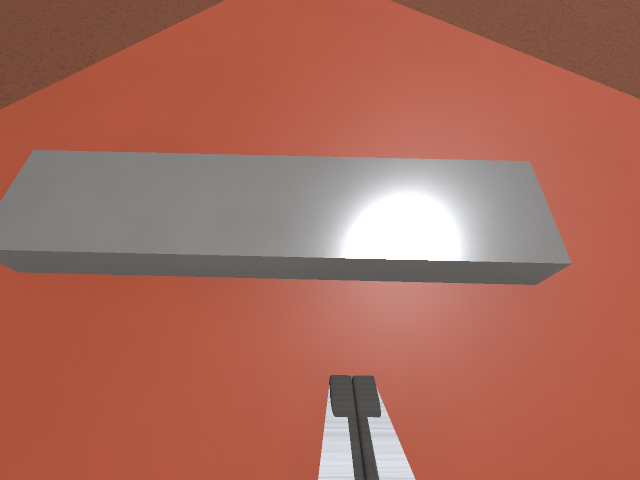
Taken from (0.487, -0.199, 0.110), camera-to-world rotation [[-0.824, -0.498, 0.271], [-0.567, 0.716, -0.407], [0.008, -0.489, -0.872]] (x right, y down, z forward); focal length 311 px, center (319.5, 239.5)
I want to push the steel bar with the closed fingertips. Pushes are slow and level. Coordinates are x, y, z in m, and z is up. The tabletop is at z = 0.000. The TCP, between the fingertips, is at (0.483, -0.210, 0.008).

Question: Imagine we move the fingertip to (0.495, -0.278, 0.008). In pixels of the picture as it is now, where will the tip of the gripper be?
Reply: (415, 213)

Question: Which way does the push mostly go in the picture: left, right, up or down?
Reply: up

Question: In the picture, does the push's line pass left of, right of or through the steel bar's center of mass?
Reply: Right of it

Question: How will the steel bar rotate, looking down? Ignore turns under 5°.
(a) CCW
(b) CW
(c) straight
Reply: a
